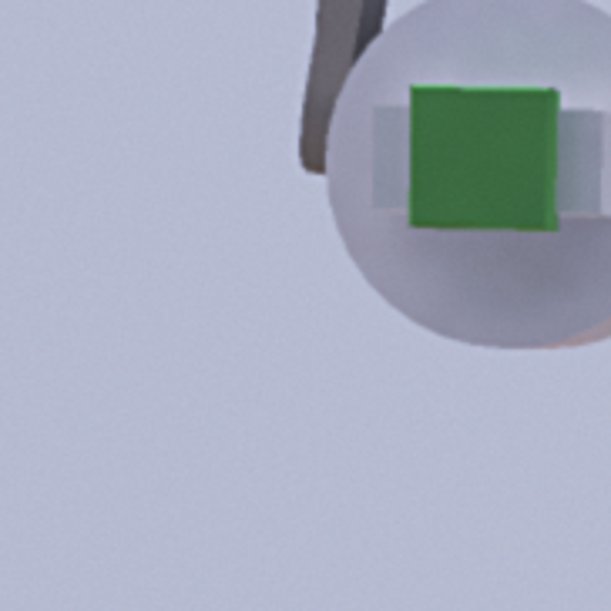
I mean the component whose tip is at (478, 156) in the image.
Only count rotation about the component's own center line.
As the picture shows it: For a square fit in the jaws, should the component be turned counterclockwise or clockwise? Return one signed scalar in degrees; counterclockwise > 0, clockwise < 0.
-9

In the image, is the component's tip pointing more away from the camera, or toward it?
Toward

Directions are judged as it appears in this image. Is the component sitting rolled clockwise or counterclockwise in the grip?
Counterclockwise
